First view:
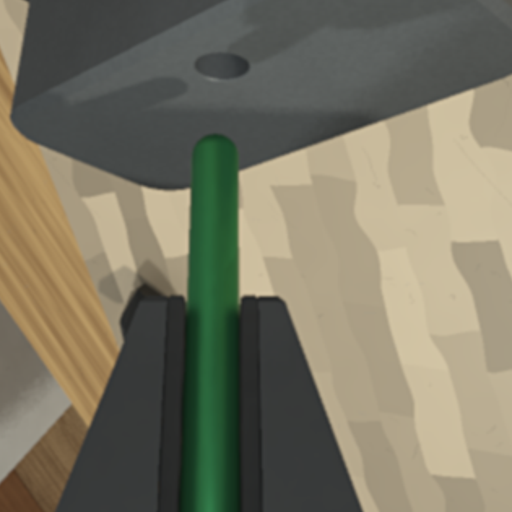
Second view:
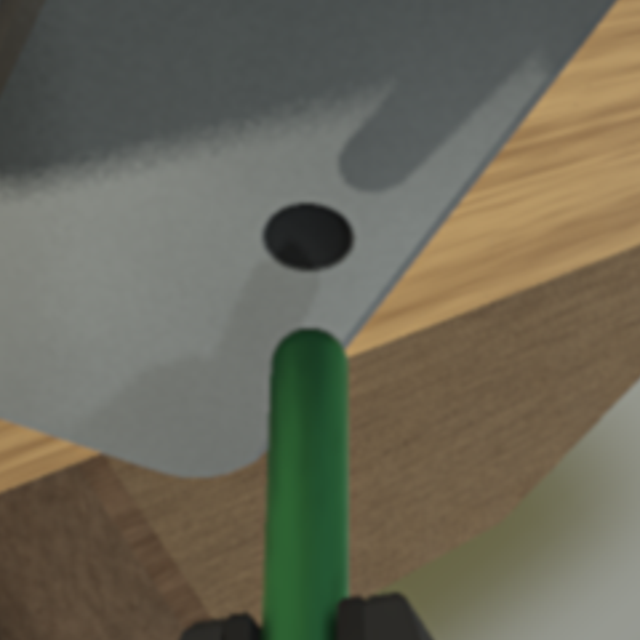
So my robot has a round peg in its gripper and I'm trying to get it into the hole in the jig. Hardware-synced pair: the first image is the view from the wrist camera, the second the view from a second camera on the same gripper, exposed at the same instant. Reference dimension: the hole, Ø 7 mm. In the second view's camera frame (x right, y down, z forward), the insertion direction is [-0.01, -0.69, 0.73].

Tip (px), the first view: (215, 137)
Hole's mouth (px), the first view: (221, 67)
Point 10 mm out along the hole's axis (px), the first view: (218, 138)
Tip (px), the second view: (310, 334)
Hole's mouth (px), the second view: (308, 238)
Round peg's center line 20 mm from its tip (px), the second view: (306, 586)
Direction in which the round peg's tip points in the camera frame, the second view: [-0.02, -0.79, 0.61]
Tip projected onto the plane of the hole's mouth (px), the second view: (315, 240)
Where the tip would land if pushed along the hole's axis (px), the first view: (218, 65)
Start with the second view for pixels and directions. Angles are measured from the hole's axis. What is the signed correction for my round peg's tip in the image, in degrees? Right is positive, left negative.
1.7°
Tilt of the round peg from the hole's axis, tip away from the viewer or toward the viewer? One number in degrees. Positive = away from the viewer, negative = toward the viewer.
-8.8
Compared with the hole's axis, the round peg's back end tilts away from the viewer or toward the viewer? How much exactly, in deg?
Away, 8.8°
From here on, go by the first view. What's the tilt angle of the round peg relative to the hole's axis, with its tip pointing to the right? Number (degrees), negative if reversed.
-1.4
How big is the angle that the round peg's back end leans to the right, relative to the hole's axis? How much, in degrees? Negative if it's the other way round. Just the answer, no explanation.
1.4
